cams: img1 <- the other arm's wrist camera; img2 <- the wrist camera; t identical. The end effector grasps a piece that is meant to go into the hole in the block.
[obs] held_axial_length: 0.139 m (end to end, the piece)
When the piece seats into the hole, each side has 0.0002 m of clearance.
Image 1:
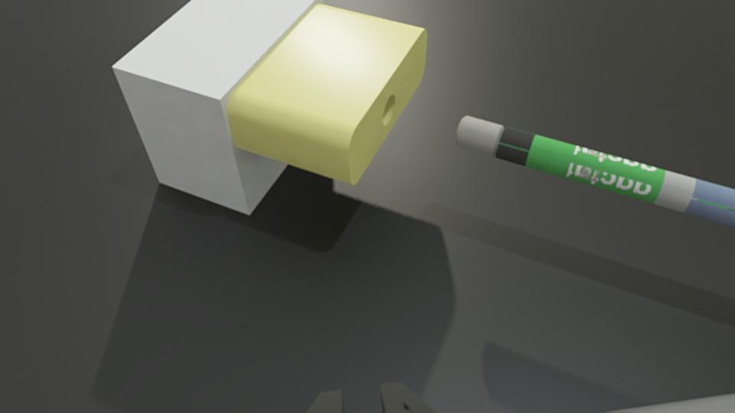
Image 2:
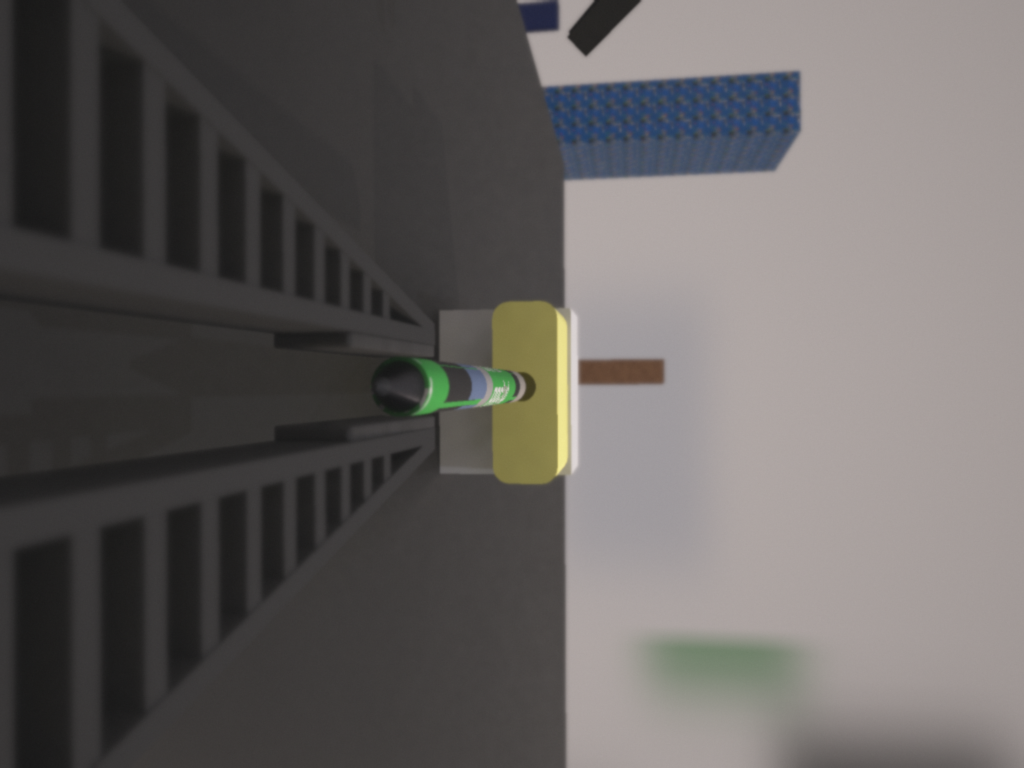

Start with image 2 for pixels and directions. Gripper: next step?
It's lined up and straight, so guide it straight in.
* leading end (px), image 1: (459, 130)
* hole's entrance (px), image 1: (388, 110)
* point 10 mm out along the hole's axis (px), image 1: (416, 117)
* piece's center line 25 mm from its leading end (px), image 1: (534, 151)
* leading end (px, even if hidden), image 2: (510, 386)
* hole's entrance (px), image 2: (521, 386)
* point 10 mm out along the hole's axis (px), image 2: (517, 386)
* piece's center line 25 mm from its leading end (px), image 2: (497, 386)
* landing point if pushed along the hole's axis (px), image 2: (520, 386)
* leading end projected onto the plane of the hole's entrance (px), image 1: (388, 110)
